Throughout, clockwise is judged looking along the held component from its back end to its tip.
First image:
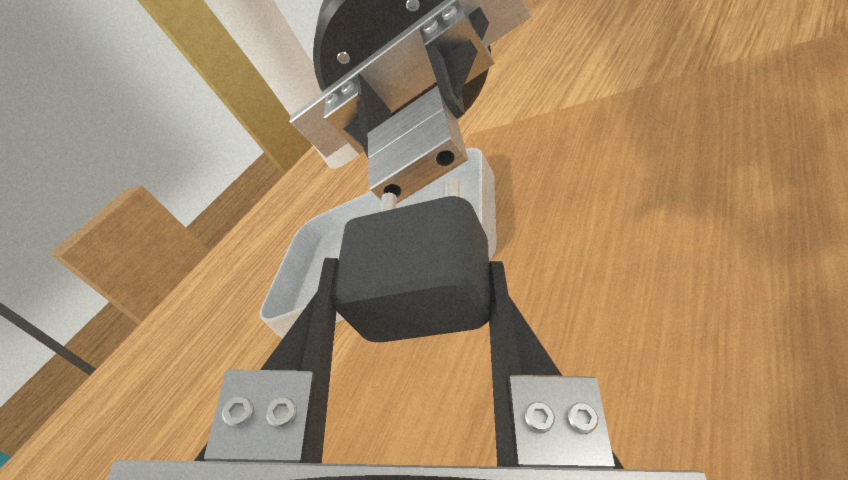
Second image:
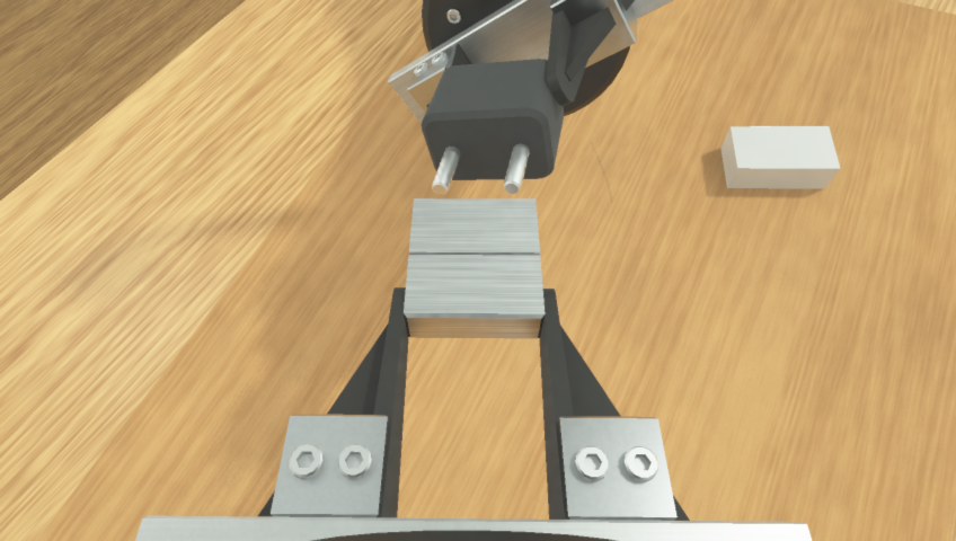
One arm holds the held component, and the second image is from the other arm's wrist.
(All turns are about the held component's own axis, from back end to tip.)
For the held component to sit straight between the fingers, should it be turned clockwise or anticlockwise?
Clockwise
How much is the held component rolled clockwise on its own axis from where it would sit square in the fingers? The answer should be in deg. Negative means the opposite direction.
-23
